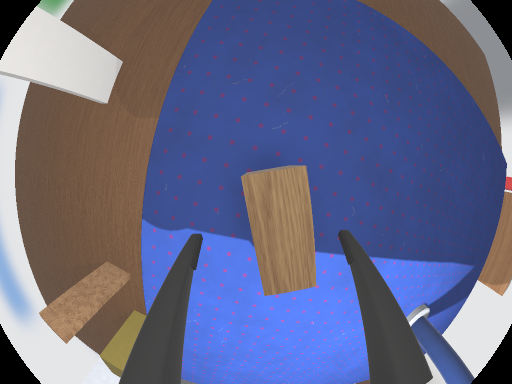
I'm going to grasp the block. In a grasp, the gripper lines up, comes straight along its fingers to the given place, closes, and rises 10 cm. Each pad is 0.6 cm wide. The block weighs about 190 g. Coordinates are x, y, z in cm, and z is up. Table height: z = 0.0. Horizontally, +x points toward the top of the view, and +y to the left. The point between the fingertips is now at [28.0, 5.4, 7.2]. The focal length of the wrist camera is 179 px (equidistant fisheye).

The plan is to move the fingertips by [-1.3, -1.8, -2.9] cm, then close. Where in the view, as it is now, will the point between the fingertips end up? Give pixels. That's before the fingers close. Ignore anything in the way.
[290, 236]

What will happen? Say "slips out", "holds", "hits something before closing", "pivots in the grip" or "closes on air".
holds

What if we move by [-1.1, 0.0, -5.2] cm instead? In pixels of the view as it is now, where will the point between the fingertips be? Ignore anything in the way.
[268, 226]

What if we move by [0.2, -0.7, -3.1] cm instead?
[277, 219]

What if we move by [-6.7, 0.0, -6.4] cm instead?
[266, 267]

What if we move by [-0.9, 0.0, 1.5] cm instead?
[273, 258]

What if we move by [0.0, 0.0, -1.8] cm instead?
[270, 227]

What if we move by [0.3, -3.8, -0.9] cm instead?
[320, 226]

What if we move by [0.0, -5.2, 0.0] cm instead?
[341, 233]
